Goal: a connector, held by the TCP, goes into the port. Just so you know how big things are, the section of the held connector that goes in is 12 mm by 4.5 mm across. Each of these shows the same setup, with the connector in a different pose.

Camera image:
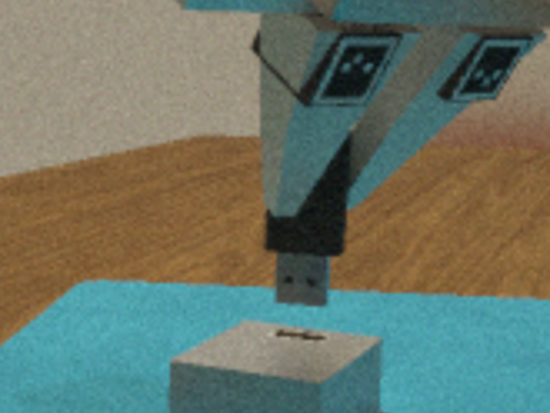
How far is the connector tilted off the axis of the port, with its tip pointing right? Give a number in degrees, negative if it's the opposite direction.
-1.4
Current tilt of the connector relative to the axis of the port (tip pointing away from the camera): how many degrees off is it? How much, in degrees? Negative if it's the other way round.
-4.8

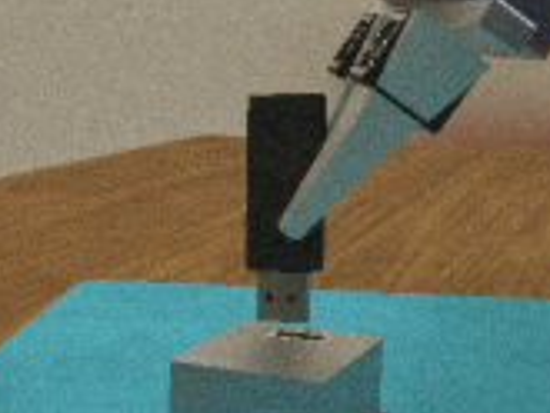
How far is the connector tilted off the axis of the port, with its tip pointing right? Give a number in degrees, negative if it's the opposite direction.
0.7
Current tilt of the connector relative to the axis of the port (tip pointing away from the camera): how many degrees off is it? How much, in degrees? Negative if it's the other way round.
-9.4
